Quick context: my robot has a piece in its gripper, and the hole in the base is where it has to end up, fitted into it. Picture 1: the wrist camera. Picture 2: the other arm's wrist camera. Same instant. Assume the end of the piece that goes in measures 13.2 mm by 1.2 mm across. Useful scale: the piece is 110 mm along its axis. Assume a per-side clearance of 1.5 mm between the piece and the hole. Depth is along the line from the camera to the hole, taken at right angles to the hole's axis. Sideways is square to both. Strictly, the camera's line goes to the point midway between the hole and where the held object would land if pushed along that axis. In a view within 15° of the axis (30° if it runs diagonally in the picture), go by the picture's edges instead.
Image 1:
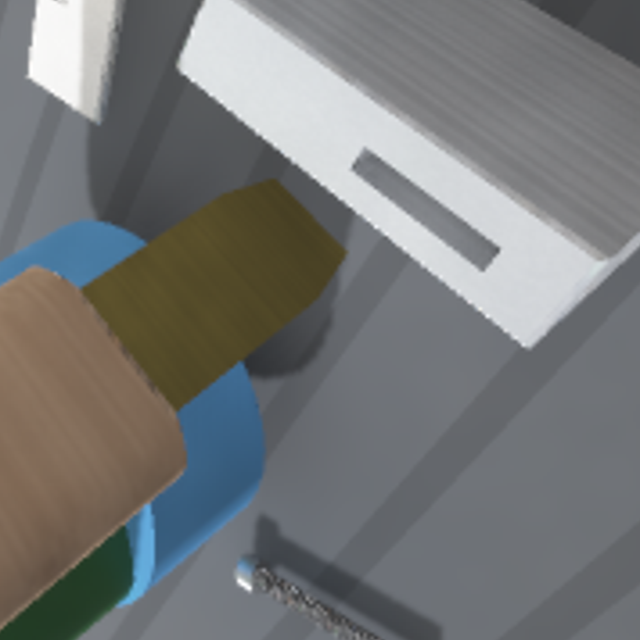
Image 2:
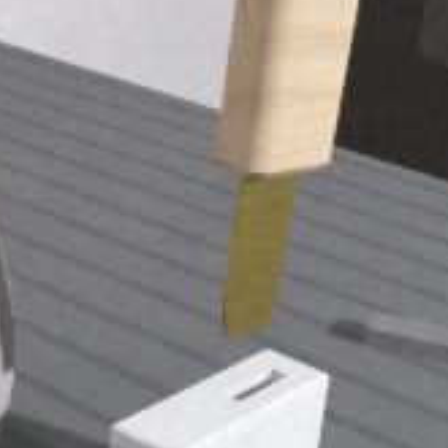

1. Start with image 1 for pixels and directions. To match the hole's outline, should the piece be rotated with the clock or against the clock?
against
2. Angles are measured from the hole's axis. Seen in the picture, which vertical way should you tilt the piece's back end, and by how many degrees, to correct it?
Up, 2°
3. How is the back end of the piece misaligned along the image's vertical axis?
Tilted down
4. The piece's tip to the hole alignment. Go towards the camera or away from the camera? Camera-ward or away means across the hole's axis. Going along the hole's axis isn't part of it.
Towards
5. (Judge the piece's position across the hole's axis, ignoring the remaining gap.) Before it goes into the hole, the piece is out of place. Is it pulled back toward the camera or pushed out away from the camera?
Pushed out
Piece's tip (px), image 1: (309, 215)
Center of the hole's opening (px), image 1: (421, 207)
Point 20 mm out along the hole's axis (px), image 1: (317, 281)
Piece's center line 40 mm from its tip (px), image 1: (54, 401)
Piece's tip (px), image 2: (244, 332)
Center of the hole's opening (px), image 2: (255, 384)
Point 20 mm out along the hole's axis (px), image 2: (267, 293)
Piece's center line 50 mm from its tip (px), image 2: (285, 75)
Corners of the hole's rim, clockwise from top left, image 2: (222, 393), (271, 368), (288, 375), (239, 401)
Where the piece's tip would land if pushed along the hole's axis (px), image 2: (237, 393)
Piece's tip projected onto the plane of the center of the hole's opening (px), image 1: (376, 170)
